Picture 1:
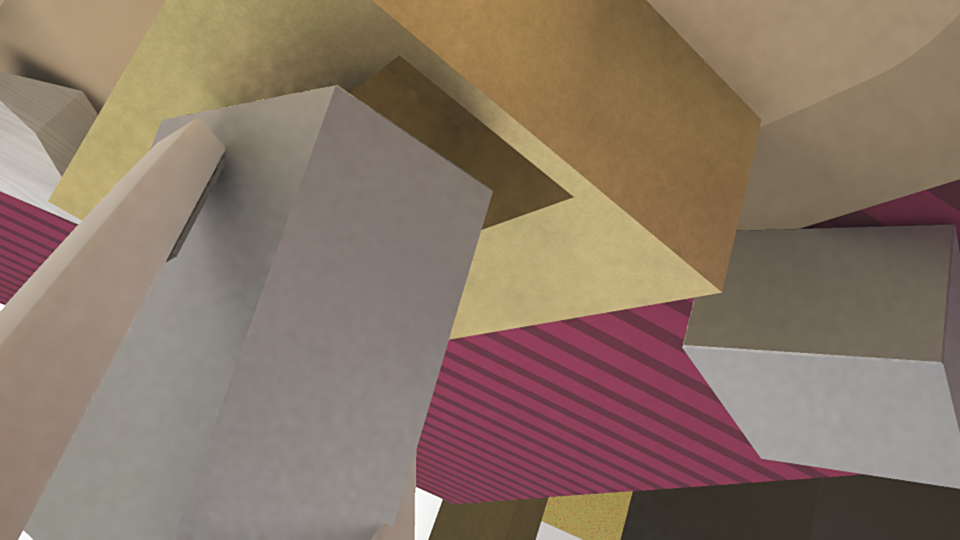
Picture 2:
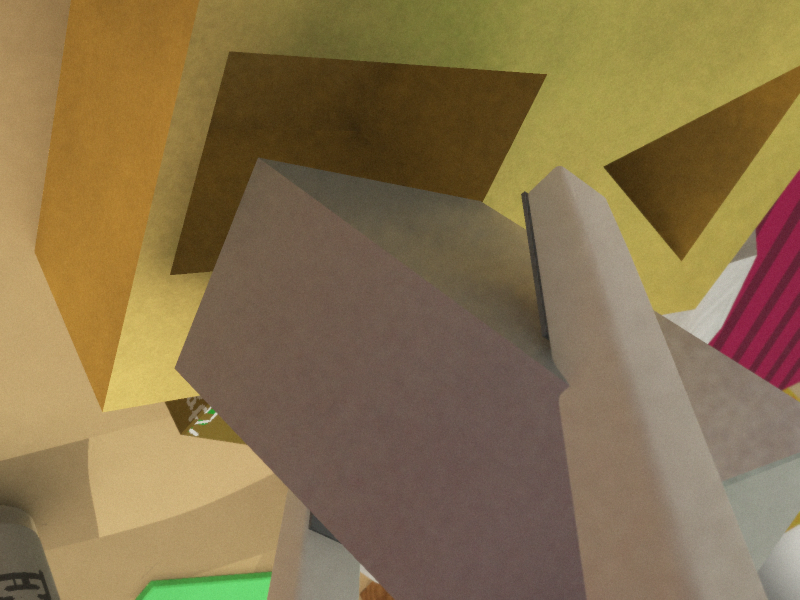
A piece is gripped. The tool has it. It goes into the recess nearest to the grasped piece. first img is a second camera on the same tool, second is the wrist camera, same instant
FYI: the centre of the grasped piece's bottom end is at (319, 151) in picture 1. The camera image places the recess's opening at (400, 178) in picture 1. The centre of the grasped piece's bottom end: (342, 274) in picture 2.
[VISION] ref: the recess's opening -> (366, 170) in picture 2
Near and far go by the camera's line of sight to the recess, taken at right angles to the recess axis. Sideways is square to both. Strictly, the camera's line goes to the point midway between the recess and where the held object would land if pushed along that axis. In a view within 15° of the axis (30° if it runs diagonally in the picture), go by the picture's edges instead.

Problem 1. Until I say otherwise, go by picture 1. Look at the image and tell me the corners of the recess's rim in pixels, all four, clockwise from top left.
(258, 163), (399, 55), (574, 197), (401, 258)
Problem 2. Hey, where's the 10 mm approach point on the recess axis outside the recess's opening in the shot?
(381, 218)
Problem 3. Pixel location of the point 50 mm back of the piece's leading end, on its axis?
(228, 406)
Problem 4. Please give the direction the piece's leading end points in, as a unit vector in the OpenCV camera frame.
[0.28, -0.94, 0.22]
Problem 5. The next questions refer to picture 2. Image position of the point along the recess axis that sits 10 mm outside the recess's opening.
(394, 206)
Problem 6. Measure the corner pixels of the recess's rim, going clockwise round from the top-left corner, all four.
(229, 51), (547, 74), (458, 250), (169, 275)
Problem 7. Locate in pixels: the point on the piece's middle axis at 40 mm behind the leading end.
(503, 401)
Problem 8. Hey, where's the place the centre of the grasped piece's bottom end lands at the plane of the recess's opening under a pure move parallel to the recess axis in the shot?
(325, 250)
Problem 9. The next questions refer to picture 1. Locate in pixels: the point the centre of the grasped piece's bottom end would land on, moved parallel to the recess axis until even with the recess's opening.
(334, 124)
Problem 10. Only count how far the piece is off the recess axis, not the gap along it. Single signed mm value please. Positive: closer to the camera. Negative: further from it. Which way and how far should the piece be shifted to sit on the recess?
-7.2
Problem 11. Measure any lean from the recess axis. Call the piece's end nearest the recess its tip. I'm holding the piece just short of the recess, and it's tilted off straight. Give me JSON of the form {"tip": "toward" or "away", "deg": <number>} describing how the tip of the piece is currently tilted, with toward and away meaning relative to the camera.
{"tip": "toward", "deg": 11}
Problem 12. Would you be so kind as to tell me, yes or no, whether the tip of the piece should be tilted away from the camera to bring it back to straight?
Yes
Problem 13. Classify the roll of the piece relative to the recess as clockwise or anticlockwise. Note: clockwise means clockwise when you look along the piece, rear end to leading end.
clockwise
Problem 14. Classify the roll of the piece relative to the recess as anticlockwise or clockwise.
clockwise
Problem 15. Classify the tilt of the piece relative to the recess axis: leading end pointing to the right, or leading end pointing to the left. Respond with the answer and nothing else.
left
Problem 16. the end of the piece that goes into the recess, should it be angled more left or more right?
right
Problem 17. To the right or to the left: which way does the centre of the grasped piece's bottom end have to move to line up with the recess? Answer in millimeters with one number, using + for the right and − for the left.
16.5
